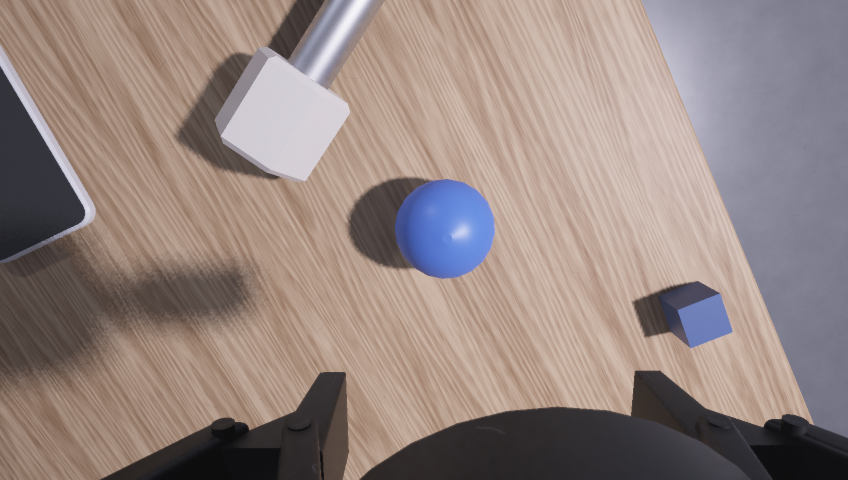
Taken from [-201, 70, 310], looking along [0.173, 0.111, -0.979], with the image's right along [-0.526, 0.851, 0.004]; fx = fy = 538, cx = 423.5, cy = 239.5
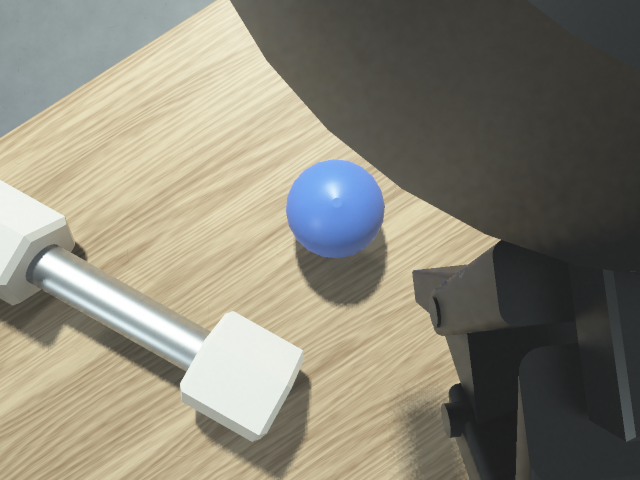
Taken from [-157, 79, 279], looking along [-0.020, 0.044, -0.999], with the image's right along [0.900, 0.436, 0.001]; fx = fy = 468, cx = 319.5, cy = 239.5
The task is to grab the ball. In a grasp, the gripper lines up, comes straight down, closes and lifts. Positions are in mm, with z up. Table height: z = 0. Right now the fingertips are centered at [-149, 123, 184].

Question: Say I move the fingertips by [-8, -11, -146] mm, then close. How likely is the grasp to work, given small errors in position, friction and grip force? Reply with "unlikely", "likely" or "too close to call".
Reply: too close to call

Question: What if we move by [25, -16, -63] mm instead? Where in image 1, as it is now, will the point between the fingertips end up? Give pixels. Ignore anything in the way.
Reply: [397, 358]

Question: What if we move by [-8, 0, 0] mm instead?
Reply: [506, 388]
